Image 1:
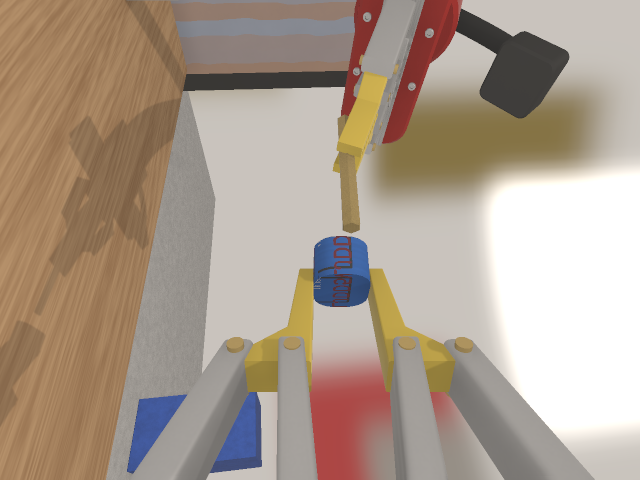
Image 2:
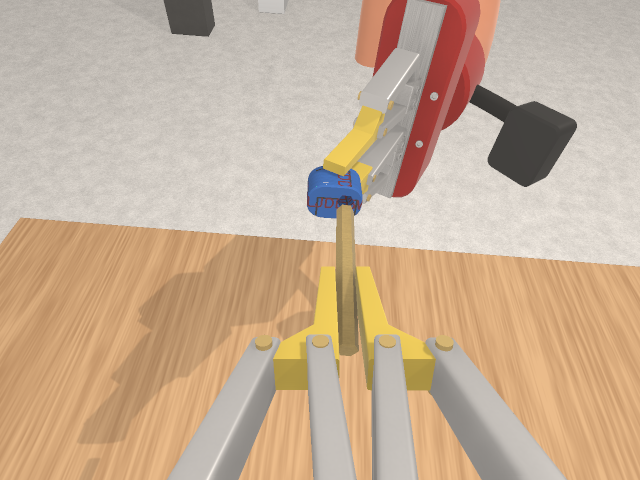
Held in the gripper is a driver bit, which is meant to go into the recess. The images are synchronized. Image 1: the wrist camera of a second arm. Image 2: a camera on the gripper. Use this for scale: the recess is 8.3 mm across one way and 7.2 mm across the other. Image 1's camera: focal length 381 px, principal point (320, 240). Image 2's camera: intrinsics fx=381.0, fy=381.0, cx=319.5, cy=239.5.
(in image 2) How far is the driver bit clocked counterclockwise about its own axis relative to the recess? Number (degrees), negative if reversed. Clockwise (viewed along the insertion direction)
-2

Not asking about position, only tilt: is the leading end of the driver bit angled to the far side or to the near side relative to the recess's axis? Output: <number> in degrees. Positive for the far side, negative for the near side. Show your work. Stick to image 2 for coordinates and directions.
If it were straight, the driver bit would be seen about 41° from end-on
It's seen about 40° from end-on
Its tail end leans 41 - 40 = 1° to the near side, so its leading end points to the far side
Answer: 1

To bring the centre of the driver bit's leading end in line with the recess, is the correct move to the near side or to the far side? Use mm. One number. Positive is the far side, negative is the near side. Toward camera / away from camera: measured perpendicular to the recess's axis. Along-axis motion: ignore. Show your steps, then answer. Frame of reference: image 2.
Image 2: leading end at (345, 210), recess at (345, 201)
Image 1: leading end at (351, 228), recess at (344, 247)
Let g be the gap along the axis, d the offset away from image 2's camera, and s the offset to the right in image 2
s ≈ -0.6 mm
In image 2 it looks 3.8 mm out along the axis: 0.63 g + 0.77 d = 3.8
In image 1 it looks 3.0 mm across the axis (right is positive): -0.96 d + 0.28 s = 3.0
Solving: g = 10.1 mm, d = -3.3 mm
Answer: 3.3

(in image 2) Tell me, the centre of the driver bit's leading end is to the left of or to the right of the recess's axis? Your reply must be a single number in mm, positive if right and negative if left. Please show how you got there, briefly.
Leading end at (345, 210), recess at (345, 201)
Gap along the axis ≈ 10.0 mm
Pushed straight in, it lands at (343, 196)
Its miss has a component of 1.2 px left
Scale that way ≈ 2.12 px/mm
Offset = 1.2 / 2.12 = 0.6 mm
Answer: -0.6

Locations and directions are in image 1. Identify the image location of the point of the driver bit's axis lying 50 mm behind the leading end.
(346, 146)

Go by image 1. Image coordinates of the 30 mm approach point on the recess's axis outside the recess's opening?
(342, 188)

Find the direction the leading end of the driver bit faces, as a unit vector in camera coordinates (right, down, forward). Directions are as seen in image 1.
[0.00, 0.80, -0.60]

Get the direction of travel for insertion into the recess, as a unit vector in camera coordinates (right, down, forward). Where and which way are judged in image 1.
[0.00, 0.82, -0.57]

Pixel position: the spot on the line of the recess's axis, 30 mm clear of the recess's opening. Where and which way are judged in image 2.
(349, 247)

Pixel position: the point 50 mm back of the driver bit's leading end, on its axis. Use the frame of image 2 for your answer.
(346, 300)

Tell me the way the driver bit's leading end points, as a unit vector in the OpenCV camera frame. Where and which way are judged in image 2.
[0.04, -0.70, 0.71]

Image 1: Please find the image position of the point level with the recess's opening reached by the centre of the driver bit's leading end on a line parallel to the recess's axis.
(352, 249)

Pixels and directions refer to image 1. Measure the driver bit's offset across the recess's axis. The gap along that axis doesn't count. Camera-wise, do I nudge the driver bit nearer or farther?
nearer
